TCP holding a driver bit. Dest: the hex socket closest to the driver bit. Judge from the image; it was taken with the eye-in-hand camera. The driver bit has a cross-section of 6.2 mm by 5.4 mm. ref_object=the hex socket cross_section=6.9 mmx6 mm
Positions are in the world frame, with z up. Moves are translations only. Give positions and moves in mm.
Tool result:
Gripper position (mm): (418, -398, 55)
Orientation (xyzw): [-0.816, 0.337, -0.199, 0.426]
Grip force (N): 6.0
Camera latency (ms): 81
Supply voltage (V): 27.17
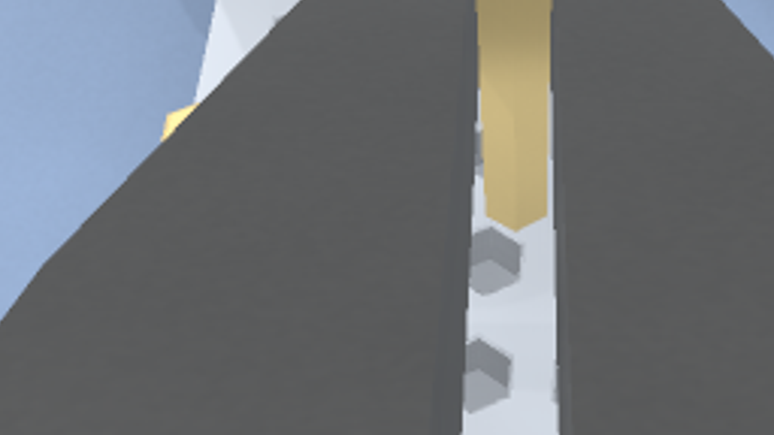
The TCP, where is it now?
(418, -398, 55)
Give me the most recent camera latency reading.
81 ms
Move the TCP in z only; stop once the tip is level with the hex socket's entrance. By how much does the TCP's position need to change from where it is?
(0, 0, -11)
